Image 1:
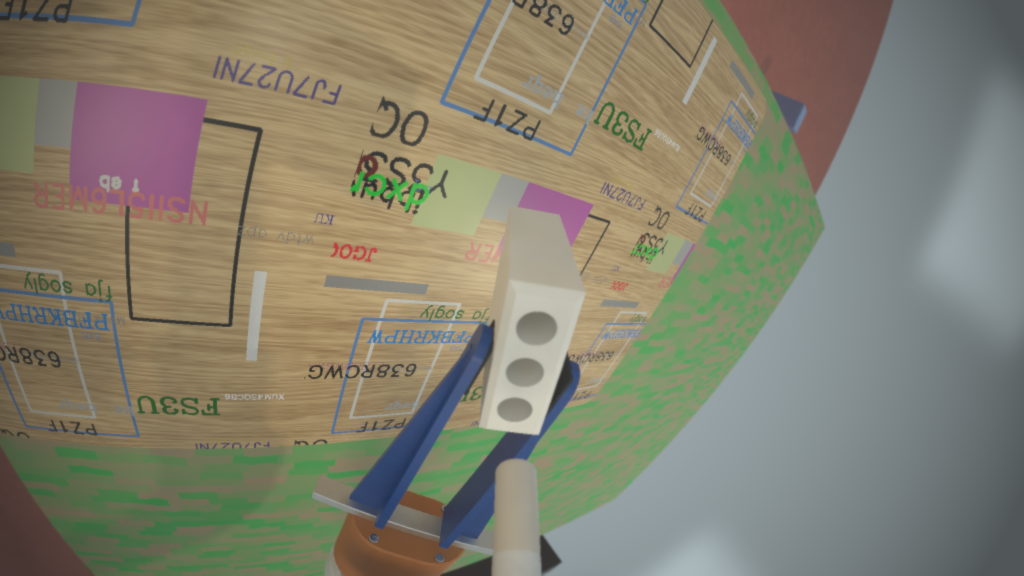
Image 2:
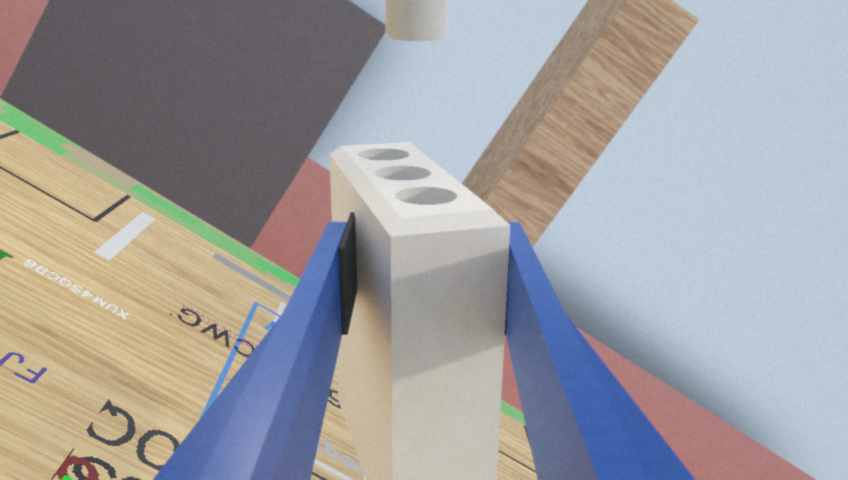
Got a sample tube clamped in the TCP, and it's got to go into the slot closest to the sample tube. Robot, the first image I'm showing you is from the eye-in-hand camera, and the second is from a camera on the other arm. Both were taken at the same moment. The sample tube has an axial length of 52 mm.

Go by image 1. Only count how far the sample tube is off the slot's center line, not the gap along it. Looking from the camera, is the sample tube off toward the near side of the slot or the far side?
Near side

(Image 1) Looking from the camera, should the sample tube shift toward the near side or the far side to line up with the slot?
Far side
